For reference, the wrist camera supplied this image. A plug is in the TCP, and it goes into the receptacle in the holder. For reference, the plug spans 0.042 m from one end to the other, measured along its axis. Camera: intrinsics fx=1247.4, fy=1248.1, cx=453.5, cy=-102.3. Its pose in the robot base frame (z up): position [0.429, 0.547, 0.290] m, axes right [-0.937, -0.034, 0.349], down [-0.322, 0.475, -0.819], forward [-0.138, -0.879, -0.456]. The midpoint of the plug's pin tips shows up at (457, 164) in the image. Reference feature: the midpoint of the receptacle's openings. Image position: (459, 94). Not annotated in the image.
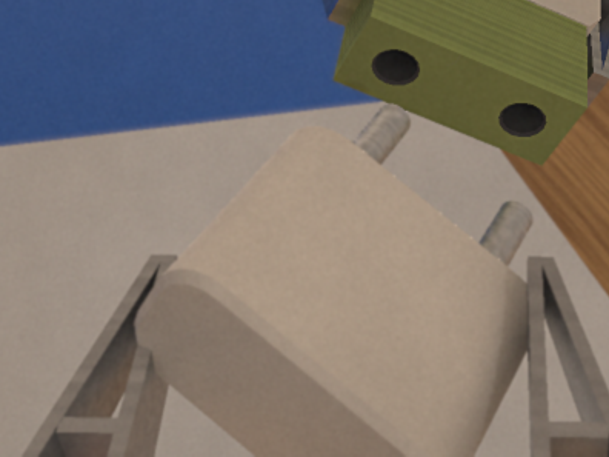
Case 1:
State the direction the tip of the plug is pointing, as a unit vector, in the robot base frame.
[-0.36, -0.93, 0.10]
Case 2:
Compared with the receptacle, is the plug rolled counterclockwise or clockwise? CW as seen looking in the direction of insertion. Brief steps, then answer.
Across its tip, its midline runs from (383, 106) to (531, 223)
Matched to the receptacle, that would run from (382, 108) to (533, 221)
So it's rolled about 2° clockwise
Answer: clockwise
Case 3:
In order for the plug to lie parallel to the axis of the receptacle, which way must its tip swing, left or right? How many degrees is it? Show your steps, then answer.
Tip at (457, 164)
30 mm back along its center line: (340, 331)
If it were straight, that would be at (434, 379)
The difference has a component of 98.1 px left
At about 9.62 px/mm, that's 98.1 / 9.62 = 10.2 mm
Its tail end leans asin(10.2 / 30) = 20° that way, so its tip points right
Answer: left, 20°
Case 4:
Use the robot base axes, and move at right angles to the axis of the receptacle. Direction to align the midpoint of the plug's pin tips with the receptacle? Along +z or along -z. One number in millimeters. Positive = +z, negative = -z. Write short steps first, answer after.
Move right ≈ -0.6 mm, along [-0.96, 0.04, 0.27]
Move farther from the camera ≈ 2.2 mm, along [-0.27, -0.11, -0.96]
z: -0.6 × 0.27 + 2.2 × -0.96 = -2.3 mm
Answer: -2.3
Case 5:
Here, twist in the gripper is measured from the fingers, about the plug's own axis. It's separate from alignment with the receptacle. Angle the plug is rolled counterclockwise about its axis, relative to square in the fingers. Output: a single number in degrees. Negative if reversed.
-31
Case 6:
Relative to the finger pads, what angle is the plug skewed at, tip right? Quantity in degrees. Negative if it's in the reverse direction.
22
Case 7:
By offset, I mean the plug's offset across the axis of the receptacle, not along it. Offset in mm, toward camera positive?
2.2 mm
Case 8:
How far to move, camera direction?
2.2 mm away from the camera.
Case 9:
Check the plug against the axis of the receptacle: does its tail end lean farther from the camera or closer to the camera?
closer
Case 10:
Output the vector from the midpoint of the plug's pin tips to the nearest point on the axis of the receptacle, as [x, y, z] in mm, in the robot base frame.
[0.0, -0.3, -2.2]
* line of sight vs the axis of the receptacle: 44°
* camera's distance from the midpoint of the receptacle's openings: 17.0 cm
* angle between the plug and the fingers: 25°
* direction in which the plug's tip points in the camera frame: [0.40, -0.40, 0.82]
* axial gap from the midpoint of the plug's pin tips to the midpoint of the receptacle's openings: 14.7 mm
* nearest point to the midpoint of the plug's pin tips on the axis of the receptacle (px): (450, 176)
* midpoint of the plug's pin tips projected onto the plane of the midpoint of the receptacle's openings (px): (465, 82)
